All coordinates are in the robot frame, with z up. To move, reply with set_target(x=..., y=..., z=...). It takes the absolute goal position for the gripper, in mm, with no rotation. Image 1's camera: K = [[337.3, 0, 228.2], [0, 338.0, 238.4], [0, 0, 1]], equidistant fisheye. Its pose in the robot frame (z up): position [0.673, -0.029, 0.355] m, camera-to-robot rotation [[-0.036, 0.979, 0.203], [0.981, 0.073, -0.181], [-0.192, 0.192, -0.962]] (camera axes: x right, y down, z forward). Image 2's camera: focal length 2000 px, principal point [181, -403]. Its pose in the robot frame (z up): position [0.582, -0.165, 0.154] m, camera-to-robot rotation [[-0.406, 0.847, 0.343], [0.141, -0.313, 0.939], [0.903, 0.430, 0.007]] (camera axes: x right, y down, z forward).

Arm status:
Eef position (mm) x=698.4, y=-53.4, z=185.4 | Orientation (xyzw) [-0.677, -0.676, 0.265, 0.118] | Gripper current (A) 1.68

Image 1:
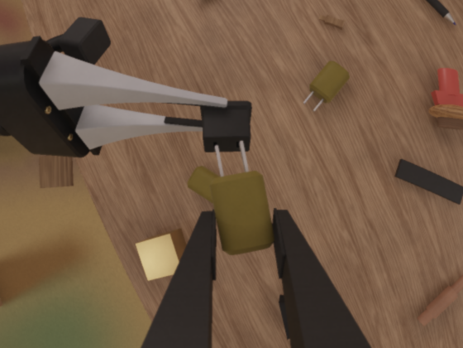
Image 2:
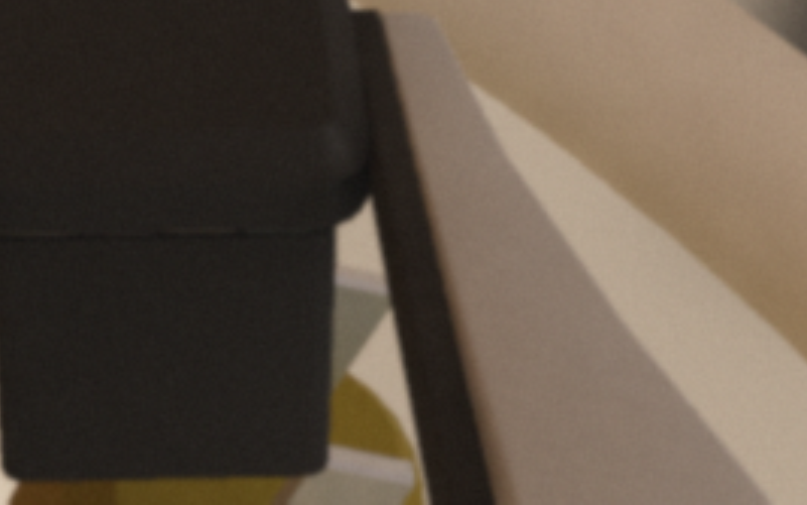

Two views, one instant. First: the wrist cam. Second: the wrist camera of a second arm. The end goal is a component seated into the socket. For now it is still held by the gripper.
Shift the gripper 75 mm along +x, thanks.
set_target(x=773.4, y=-53.4, z=185.4)
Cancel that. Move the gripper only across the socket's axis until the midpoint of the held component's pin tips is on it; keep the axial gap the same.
set_target(x=703.4, y=-56.2, z=174.8)
